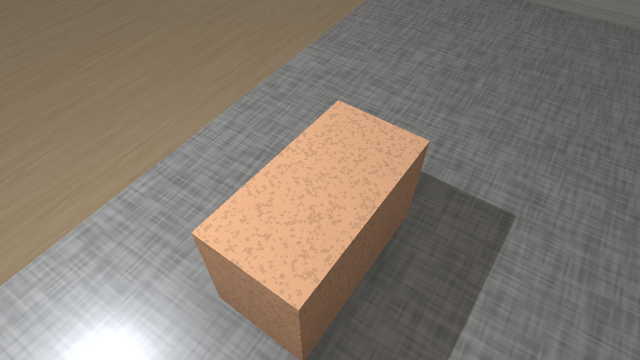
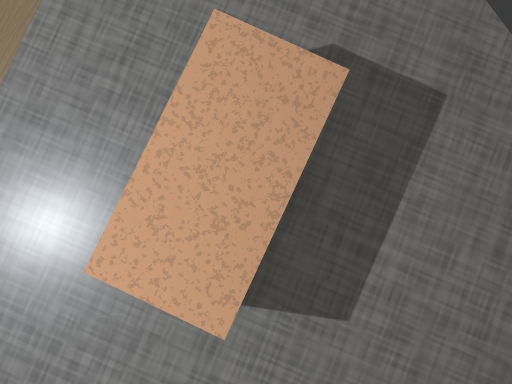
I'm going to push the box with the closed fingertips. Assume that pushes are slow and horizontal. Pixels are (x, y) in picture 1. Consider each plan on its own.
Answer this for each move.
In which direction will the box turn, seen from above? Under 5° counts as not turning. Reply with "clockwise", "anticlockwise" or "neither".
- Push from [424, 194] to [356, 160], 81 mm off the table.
anticlockwise
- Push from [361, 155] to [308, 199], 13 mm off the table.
anticlockwise
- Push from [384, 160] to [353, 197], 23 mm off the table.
neither
